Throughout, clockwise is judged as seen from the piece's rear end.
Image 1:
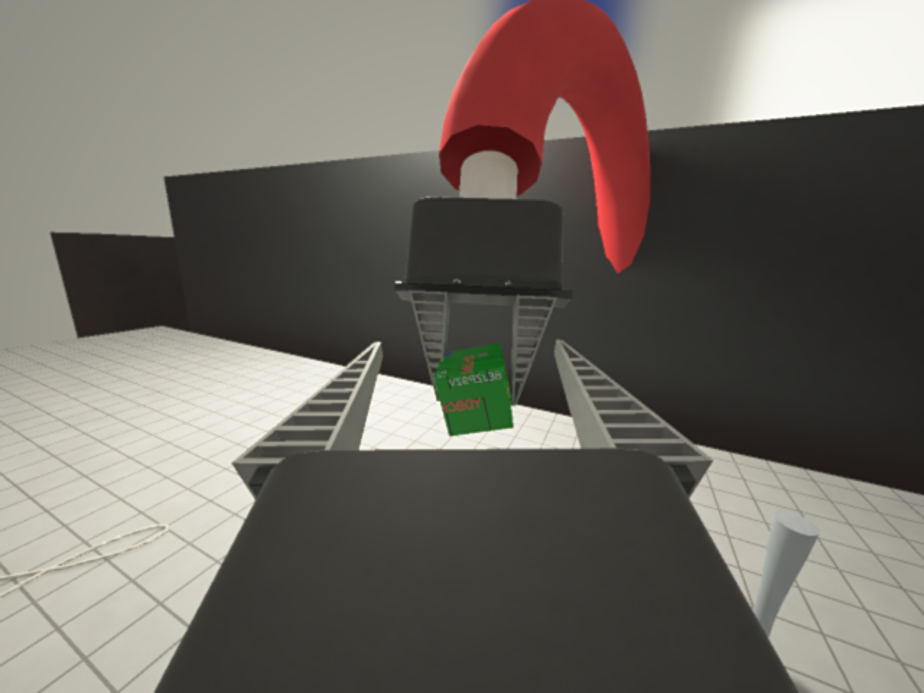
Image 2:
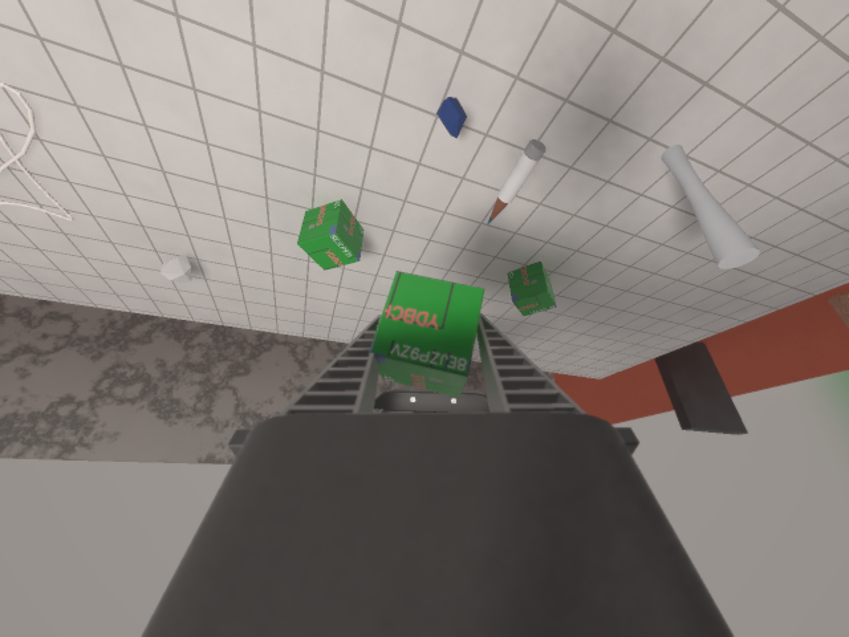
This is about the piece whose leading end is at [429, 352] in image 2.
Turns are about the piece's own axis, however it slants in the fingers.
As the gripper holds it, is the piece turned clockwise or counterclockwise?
clockwise
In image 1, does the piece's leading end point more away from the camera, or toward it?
toward
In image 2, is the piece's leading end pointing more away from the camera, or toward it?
away
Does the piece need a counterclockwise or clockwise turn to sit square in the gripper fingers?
counterclockwise
